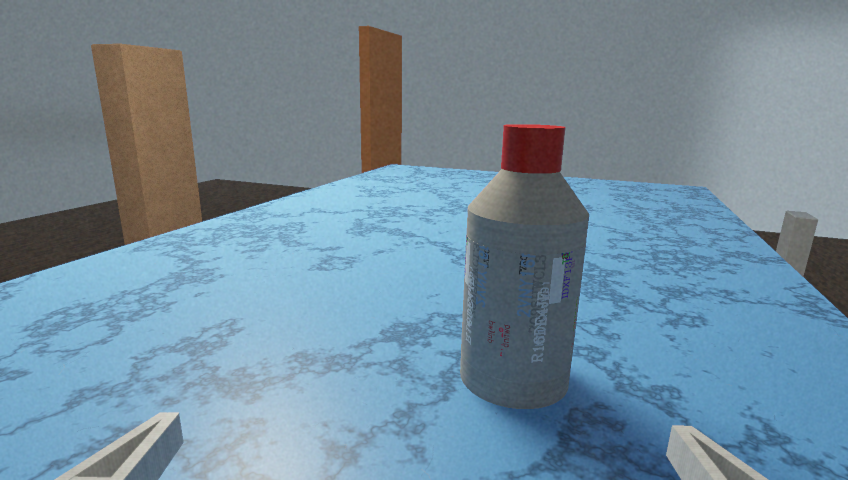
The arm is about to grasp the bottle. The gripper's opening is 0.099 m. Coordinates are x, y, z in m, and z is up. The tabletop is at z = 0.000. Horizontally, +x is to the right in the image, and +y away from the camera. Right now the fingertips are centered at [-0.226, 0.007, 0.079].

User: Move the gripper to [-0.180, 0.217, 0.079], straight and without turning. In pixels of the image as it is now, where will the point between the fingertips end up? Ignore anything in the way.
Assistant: [498, 206]

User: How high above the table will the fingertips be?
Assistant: 0.079 m

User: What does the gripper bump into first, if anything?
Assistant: The bottle

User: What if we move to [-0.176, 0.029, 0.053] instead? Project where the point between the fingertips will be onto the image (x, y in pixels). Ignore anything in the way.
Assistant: [614, 462]

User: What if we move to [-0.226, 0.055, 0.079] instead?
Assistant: [424, 324]

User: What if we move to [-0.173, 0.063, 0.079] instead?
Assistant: [590, 315]

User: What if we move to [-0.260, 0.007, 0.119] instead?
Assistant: [238, 246]
